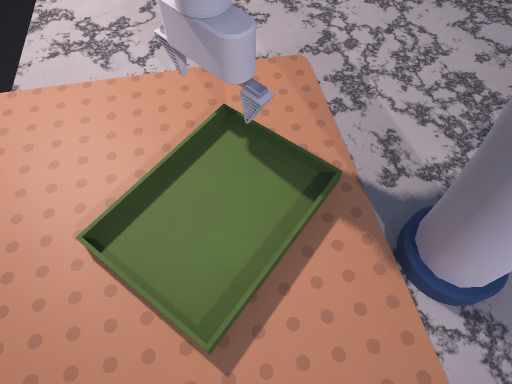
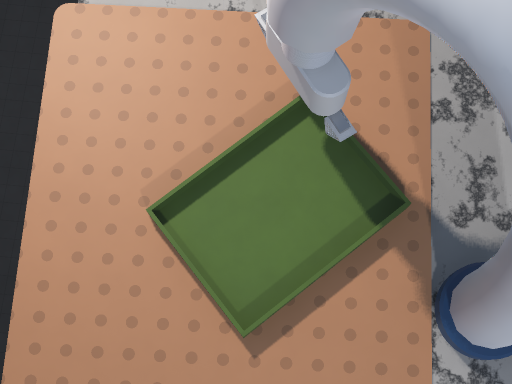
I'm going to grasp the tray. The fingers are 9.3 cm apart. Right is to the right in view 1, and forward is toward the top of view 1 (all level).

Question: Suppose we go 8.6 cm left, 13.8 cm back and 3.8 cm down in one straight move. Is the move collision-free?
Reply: Yes.
